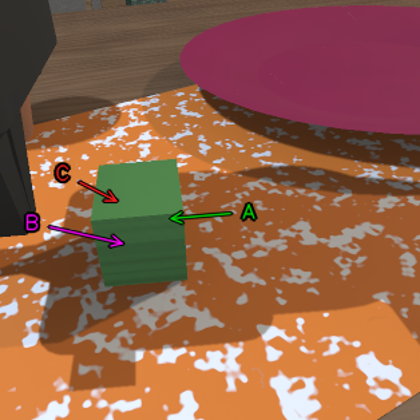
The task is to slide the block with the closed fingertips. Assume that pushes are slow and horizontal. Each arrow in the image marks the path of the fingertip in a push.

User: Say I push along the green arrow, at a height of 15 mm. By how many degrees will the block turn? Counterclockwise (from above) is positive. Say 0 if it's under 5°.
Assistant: 0
